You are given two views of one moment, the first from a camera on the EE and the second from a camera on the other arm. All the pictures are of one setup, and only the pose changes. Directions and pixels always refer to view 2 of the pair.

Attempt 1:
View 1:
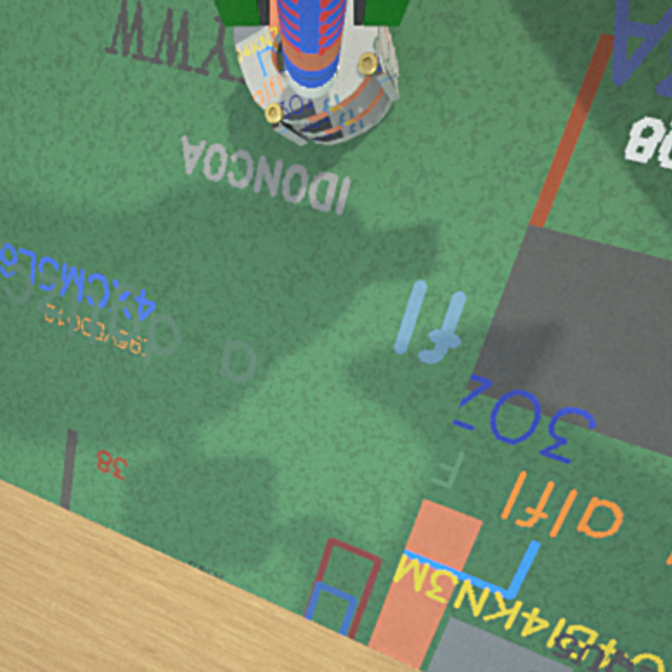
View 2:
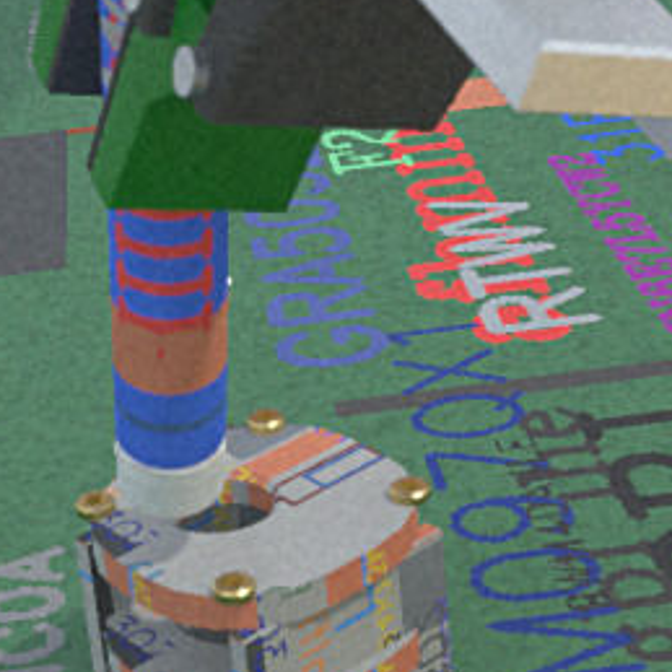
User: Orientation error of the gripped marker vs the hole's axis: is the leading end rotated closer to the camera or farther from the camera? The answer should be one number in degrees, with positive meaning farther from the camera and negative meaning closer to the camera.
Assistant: 17.3

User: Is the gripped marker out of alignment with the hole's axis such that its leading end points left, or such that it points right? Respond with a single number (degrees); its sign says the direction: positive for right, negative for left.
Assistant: -4.8

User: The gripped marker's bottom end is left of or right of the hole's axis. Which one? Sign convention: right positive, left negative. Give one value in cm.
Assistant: -0.62

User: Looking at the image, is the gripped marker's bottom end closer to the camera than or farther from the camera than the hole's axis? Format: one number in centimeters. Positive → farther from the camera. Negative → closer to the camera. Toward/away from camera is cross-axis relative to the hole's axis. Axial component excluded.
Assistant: -1.07
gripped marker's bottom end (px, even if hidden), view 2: (171, 482)
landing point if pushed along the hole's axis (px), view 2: (179, 548)

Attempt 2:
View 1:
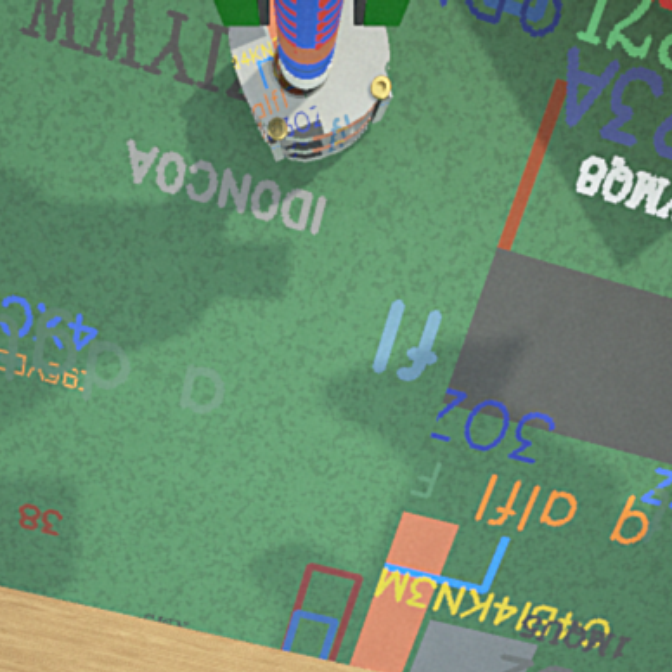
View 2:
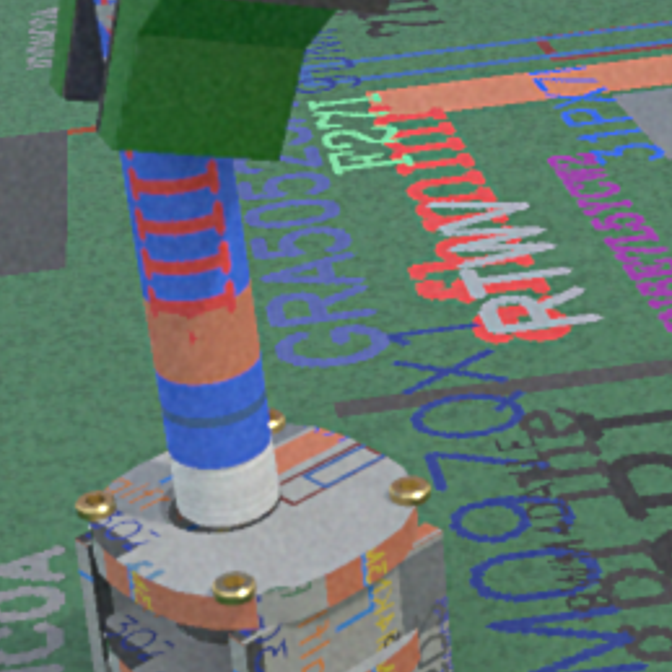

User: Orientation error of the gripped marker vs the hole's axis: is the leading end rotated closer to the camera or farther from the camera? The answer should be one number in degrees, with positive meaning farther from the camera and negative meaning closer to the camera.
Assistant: 1.9

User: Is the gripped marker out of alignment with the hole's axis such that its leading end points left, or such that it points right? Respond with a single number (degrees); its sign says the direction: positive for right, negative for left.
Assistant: 1.7

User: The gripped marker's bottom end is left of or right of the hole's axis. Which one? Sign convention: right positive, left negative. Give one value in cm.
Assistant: 0.12

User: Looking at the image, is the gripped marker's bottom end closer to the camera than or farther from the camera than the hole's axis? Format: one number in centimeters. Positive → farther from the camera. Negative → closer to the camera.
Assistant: -0.15
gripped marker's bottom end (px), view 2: (229, 502)
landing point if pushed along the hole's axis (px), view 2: (229, 505)

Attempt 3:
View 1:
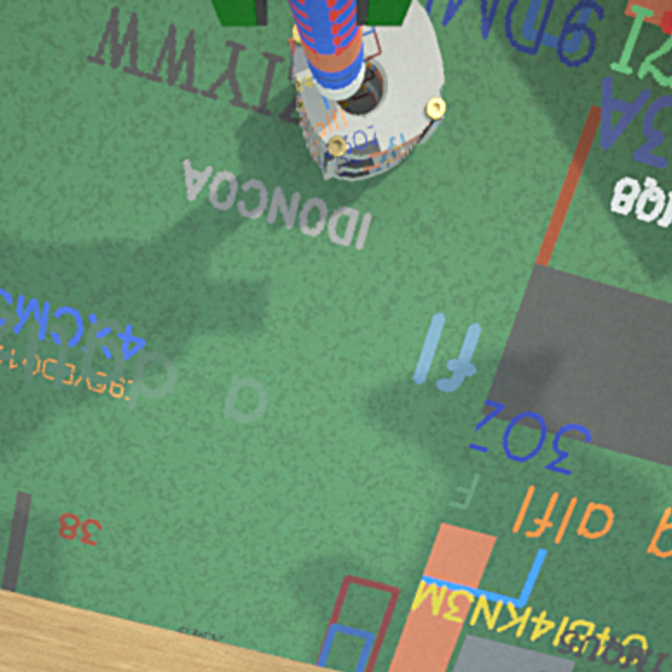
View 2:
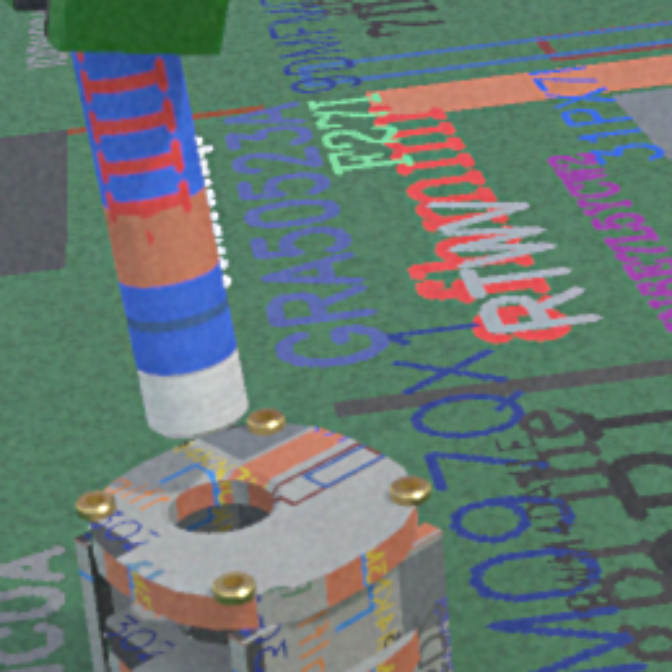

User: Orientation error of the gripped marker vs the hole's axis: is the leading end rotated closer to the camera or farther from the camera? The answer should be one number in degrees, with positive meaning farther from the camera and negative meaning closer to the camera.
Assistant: -5.3

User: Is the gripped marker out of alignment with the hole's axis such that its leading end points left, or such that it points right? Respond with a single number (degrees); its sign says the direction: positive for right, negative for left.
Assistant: 4.2

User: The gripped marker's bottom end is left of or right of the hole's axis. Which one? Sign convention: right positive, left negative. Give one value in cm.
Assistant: -0.15

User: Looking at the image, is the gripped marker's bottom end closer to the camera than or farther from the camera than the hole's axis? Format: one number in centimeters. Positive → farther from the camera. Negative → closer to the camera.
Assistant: 0.62
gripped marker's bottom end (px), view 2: (199, 419)
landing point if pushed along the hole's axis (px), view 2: (206, 479)
